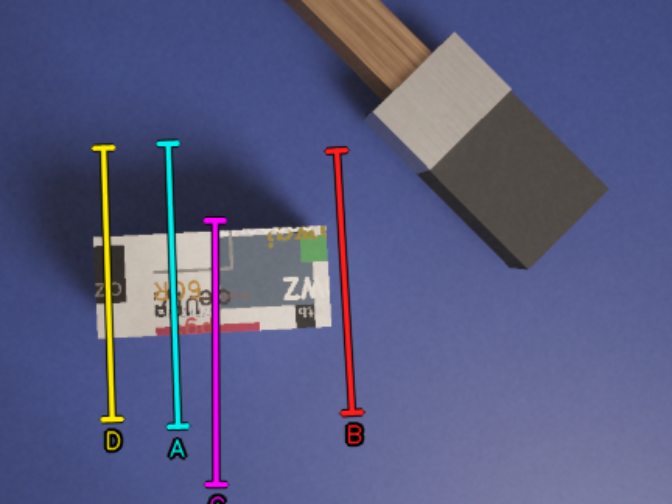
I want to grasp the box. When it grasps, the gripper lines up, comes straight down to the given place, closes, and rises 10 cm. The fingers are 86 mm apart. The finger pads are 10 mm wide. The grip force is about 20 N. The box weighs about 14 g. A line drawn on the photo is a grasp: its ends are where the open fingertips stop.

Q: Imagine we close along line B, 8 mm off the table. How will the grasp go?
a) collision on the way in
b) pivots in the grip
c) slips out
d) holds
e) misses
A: e
